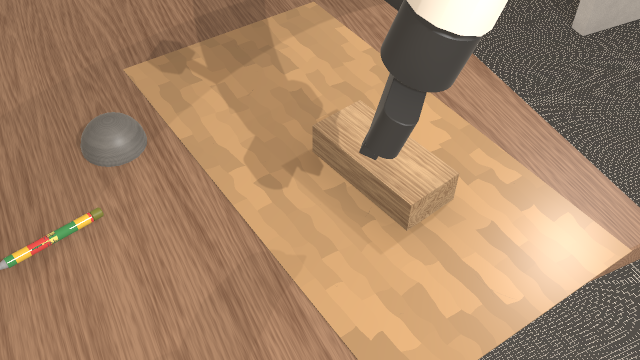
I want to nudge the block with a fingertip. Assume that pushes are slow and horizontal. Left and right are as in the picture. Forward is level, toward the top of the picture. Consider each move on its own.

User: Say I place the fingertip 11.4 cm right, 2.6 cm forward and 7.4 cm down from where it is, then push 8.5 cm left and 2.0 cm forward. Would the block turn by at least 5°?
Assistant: Yes

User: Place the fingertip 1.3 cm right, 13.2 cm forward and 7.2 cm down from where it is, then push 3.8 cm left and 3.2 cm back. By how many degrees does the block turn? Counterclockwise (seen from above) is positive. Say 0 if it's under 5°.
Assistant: 24

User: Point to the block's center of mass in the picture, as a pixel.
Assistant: (381, 161)

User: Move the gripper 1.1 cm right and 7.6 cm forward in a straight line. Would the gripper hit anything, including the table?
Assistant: No.

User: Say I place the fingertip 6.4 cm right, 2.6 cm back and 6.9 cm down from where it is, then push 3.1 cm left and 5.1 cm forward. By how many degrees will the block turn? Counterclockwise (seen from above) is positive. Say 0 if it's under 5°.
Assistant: 0

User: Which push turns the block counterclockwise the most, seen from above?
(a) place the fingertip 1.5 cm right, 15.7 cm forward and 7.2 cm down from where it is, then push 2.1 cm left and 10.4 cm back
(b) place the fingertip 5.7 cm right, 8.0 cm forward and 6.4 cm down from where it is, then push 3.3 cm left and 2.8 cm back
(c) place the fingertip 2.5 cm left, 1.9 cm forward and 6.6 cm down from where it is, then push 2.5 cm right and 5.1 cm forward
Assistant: (a)

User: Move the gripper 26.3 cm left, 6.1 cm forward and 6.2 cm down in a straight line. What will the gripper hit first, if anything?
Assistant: The dome

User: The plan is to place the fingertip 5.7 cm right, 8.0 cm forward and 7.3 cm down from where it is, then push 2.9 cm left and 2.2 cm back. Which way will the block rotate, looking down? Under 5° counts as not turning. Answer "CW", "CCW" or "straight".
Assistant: straight
